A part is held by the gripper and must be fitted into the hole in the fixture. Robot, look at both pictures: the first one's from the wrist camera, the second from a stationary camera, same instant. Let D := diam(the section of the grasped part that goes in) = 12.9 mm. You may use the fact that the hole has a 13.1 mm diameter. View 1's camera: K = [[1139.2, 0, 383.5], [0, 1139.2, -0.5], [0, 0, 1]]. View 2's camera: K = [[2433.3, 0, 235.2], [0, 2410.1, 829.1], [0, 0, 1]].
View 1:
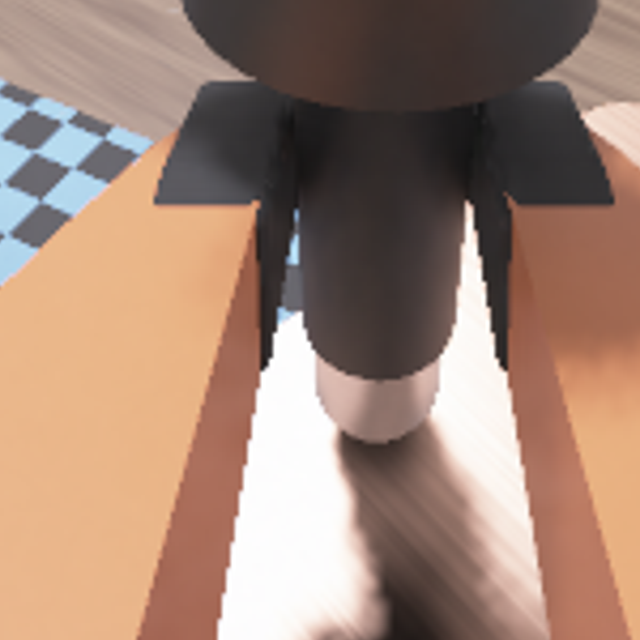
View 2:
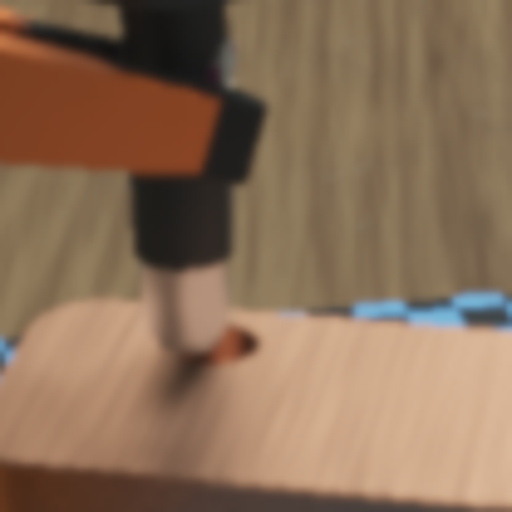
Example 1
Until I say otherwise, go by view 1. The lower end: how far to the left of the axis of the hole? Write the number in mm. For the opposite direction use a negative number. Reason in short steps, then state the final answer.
Lower end at (376,399), hole at (375,370)
Gap along the axis ≈ 2.6 mm
Pushed straight in, it lands at (375,413)
Its miss has a component of 1.6 px right
Scale that way ≈ 9.19 px/mm
Offset = 1.6 / 9.19 = 0.2 mm
Answer: -0.2
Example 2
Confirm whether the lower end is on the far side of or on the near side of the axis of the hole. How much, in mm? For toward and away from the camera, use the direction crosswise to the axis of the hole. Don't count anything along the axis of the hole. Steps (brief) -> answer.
View 1: lower end at (376,399), hole at (375,370)
View 2: lower end at (187,338), hole at (216,343)
Let g be the gap along the axis, d the offset away from view 1's camera, and s the offset to the right in view 1
s ≈ 0.2 mm
In view 1 it looks -2.9 mm out along the axis: 0.56 g + 0.83 d = -2.9
In view 2 it looks 0.9 mm out along the axis: 0.89 g + 0.25 d - 0.39 s = 0.9
Solving: g = 2.6 mm, d = -5.2 mm
Answer: near side, 5.2 mm
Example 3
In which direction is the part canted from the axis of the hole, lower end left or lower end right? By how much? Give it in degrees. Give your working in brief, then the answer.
Lower end at (376,399)
50 mm back along its center line: (387,35)
If it were straight, that would be at (387,35)
The difference has a component of 0.0 px left
At about 12.72 px/mm, that's 0.0 / 12.72 = 0.0 mm
Its rear end leans asin(0.0 / 50) = 0° that way
Answer: 0°
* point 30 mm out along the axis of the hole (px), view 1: (381,183)
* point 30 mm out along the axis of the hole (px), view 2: (209,159)
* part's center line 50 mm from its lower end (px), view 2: (173,16)
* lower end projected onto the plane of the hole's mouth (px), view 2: (188,353)
